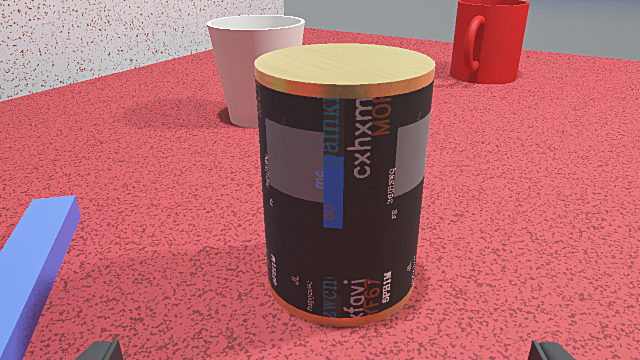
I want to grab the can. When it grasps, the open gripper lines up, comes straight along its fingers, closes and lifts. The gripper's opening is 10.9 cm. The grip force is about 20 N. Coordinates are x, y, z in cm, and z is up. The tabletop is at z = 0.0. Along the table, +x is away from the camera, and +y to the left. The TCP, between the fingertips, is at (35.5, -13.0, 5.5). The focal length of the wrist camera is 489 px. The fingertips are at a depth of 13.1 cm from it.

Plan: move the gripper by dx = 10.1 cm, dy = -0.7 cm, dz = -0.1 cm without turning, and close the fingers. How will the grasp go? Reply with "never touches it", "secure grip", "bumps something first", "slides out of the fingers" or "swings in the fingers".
secure grip
